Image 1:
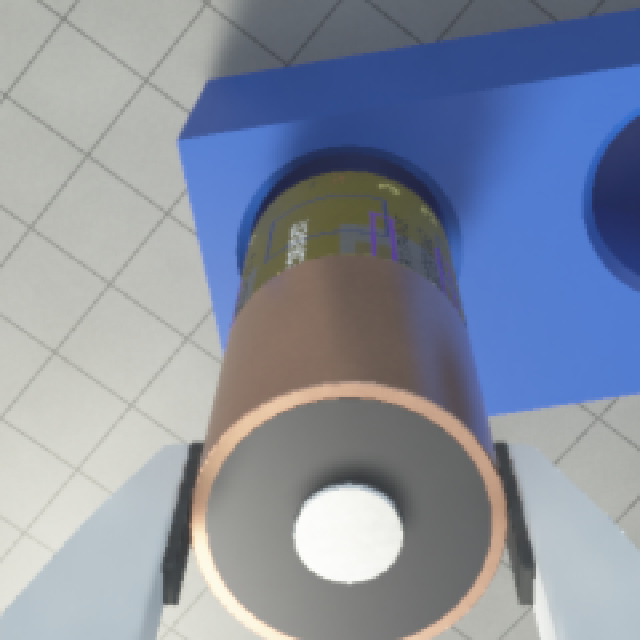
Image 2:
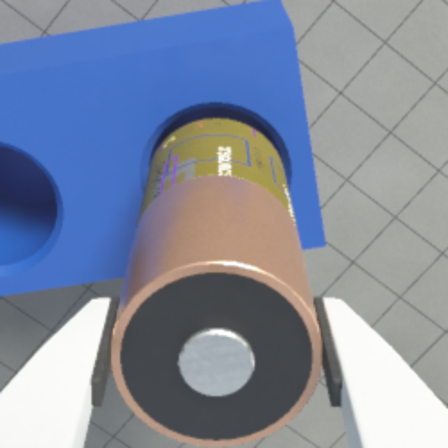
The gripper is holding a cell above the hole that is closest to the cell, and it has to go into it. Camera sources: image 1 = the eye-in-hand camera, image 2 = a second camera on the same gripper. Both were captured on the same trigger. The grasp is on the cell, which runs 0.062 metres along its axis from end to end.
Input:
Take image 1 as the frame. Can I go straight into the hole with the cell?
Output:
Yes. It's lined up and straight, so slide it straight in.
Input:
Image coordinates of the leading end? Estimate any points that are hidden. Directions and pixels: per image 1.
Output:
(348, 267)
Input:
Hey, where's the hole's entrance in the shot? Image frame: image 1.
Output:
(349, 253)
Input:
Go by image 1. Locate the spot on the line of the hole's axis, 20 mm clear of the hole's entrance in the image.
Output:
(350, 311)
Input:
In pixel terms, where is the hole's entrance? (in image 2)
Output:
(215, 174)
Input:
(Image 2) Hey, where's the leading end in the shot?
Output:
(216, 182)
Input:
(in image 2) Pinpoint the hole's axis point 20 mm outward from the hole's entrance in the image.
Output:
(215, 214)
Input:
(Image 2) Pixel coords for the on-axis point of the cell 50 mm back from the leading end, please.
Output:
(216, 314)
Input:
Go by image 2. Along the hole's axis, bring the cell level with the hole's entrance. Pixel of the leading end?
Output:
(216, 173)
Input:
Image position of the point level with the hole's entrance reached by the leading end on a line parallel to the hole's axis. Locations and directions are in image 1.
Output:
(348, 254)
